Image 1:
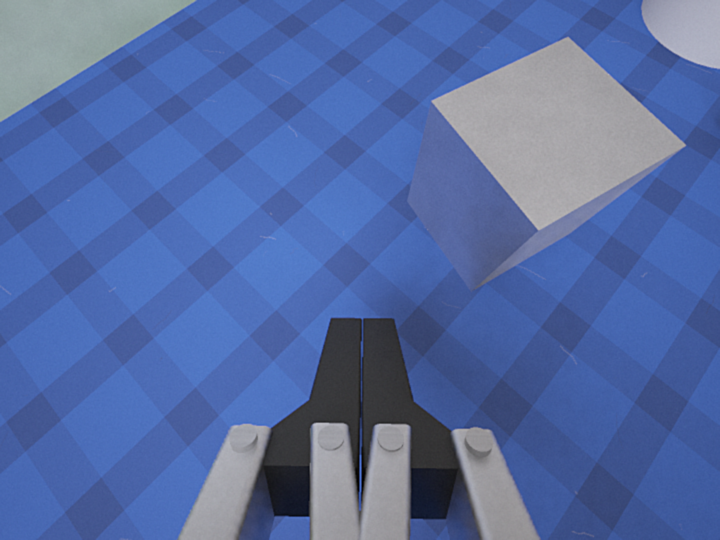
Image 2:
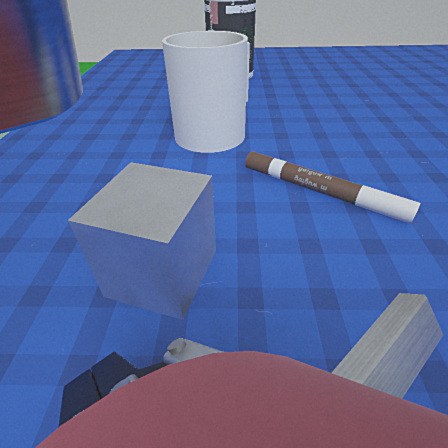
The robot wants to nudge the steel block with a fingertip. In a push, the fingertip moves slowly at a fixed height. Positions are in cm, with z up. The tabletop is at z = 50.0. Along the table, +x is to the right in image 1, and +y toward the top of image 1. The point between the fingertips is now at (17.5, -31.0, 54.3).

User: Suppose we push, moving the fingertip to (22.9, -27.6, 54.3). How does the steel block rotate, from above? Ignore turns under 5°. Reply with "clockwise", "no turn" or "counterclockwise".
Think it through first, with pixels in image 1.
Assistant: The push goes from (362, 340) to (529, 232).
In image 1, it goes mostly right.
The center of mass is at (513, 179). Projected to the push's height, it's at (530, 157).
The push's line passes below the center of mass.
Pushing right, below the center of mass, turns it counterclockwise.
Answer: counterclockwise

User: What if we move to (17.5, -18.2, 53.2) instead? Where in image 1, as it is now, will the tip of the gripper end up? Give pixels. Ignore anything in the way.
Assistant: (361, 49)

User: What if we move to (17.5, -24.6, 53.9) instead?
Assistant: (361, 162)
